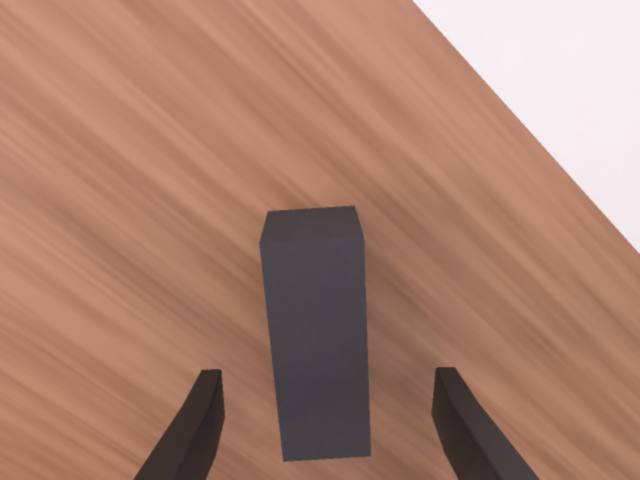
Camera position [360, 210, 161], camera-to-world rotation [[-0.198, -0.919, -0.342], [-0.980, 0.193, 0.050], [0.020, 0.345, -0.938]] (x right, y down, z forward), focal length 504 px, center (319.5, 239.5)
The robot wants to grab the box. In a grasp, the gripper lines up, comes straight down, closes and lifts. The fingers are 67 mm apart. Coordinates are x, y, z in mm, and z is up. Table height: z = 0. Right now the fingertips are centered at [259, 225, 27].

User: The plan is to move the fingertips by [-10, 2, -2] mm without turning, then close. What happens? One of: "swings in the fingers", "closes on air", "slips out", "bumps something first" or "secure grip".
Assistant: secure grip

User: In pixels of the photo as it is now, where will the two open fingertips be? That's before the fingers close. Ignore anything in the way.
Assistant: [227, 415] and [429, 413]

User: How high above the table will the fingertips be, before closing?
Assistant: 25 mm

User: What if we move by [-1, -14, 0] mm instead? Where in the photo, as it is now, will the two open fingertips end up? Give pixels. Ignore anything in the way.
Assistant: [268, 387] and [478, 385]

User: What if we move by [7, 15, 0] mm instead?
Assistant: [170, 384] and [382, 382]
